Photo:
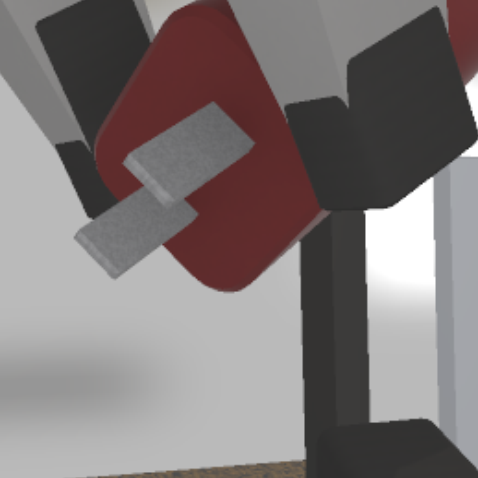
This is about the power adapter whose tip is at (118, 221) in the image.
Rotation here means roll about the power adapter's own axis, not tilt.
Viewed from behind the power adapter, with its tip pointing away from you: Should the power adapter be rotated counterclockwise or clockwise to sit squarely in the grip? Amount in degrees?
31 degrees counterclockwise

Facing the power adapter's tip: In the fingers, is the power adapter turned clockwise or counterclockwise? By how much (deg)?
31 degrees counterclockwise

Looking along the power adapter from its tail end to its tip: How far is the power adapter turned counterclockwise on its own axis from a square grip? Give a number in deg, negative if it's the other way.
-31

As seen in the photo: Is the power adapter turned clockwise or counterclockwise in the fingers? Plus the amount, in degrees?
31 degrees counterclockwise
